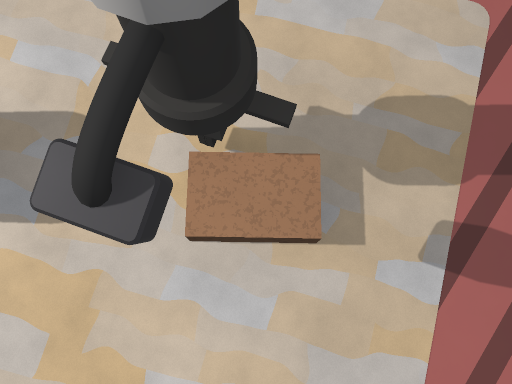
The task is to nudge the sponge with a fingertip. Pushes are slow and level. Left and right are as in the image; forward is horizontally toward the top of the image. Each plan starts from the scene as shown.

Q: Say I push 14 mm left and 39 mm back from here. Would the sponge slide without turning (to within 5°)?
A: No.

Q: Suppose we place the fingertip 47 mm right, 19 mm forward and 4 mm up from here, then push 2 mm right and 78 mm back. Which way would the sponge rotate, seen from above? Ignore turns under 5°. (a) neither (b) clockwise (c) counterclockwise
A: b

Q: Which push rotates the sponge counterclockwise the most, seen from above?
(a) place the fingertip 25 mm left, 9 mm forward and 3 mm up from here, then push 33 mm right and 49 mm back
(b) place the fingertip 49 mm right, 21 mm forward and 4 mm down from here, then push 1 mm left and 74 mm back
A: (a)

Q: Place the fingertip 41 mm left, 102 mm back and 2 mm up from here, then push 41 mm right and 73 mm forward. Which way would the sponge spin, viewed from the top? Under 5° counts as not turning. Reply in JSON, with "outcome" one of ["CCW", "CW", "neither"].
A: {"outcome": "CW"}

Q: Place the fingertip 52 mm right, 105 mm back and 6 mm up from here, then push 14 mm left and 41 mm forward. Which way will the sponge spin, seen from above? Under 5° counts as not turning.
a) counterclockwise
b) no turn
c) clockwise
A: b

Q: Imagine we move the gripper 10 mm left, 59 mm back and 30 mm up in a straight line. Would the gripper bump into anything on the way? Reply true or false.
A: true

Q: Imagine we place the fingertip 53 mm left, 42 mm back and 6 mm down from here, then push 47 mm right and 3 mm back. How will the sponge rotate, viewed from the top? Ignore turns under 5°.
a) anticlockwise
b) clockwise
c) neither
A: c

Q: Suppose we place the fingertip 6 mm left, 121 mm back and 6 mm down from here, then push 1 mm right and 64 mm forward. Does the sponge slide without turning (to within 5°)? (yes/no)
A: no

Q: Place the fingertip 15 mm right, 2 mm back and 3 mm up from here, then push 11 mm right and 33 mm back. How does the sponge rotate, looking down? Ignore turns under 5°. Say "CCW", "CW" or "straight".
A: straight
